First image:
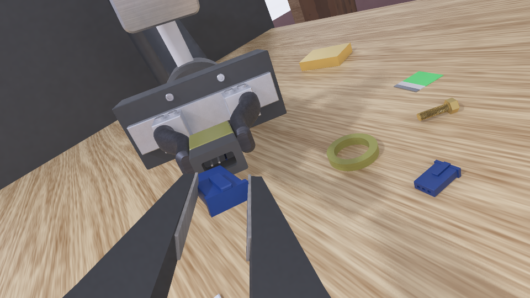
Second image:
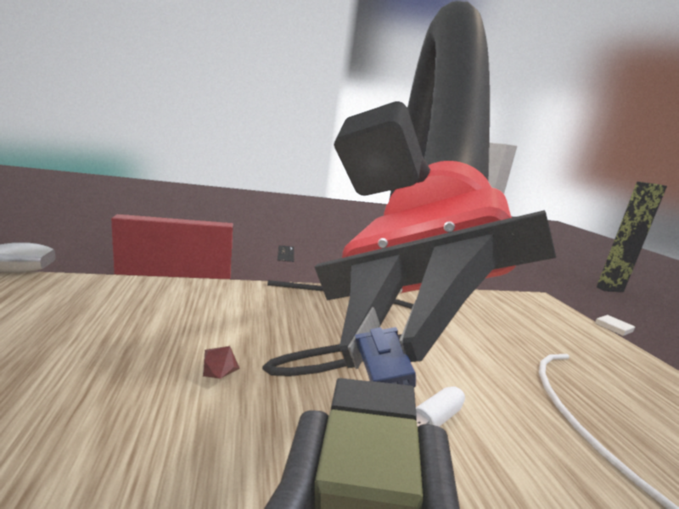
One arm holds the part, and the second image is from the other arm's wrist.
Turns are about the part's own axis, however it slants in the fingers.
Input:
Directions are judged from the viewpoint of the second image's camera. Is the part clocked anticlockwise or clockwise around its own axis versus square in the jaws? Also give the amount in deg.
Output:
18° clockwise
